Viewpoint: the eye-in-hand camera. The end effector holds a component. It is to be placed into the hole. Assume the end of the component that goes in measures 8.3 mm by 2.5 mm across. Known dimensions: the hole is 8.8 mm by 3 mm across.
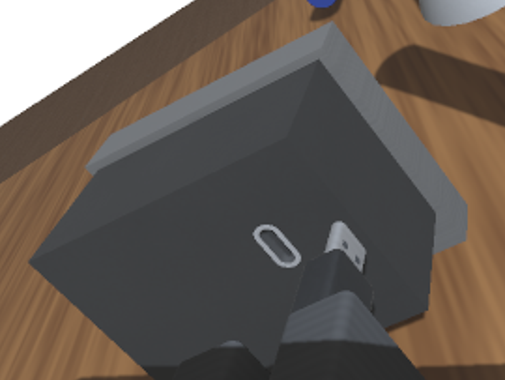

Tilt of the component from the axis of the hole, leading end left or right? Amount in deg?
0°

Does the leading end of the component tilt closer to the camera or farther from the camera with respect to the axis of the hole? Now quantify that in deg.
farther, 2°

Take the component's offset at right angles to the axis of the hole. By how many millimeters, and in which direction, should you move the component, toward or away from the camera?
11 mm away from the camera

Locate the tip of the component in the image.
(349, 238)

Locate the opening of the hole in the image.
(277, 246)

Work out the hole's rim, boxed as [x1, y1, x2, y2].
[259, 229, 295, 262]

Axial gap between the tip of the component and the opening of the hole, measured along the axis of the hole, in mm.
4 mm

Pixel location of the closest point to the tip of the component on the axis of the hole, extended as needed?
(269, 268)

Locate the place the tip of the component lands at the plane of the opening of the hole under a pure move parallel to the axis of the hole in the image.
(354, 217)

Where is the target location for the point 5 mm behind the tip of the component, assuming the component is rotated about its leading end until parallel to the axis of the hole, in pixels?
(342, 265)
